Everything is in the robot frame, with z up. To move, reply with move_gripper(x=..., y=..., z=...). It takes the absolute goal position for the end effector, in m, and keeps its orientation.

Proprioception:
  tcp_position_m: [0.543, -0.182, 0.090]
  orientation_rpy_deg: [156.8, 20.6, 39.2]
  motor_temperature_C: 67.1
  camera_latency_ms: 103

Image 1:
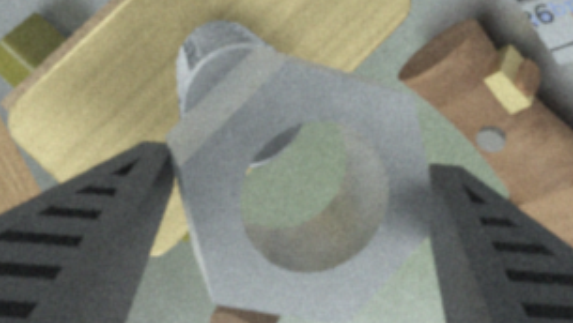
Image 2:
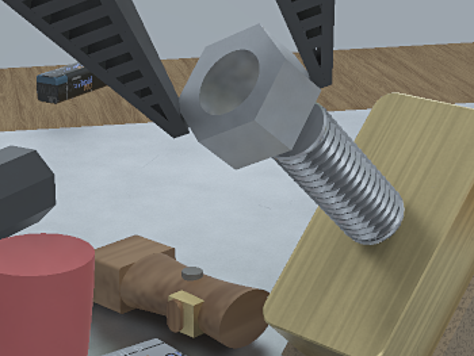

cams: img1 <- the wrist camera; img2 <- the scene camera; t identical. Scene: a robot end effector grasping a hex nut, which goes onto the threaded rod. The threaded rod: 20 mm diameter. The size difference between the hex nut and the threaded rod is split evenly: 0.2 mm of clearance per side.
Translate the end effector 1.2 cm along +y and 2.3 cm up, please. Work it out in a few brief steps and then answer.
Now at [0.543, -0.182, 0.090]
Move by [0.000, 0.012, 0.023]
x: 0.543 + 0.000 = 0.543
y: -0.182 + 0.012 = -0.170
z: 0.090 + 0.023 = 0.113
Final answer: move_gripper(x=0.543, y=-0.170, z=0.113)
